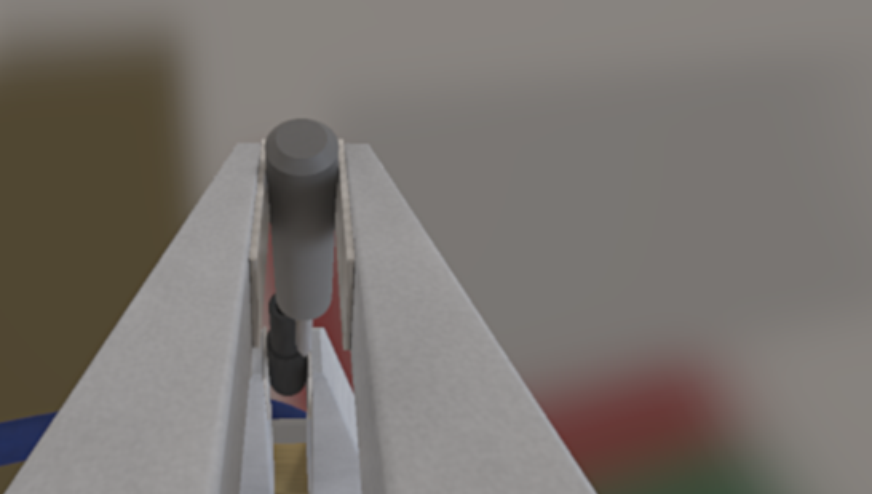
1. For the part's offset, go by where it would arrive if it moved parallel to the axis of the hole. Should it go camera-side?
No.

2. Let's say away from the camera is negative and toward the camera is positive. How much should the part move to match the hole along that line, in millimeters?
-16.1 mm

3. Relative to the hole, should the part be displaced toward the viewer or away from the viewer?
Away from the viewer

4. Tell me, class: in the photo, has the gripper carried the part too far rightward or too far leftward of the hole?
It has carried it too far rightward.

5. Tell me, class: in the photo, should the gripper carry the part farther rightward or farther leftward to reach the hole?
It should carry it farther leftward.
